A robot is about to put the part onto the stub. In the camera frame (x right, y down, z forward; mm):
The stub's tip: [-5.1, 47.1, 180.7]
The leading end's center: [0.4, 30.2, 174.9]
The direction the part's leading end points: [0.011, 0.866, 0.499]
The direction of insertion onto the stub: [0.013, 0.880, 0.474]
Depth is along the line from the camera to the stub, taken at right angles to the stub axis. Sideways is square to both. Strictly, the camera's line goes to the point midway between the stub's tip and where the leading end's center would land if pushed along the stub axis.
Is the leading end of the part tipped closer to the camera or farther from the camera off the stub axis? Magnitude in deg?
farther, 2°
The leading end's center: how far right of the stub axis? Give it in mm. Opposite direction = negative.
5.8
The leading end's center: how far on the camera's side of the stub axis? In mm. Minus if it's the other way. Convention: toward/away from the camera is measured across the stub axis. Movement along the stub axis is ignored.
-2.7
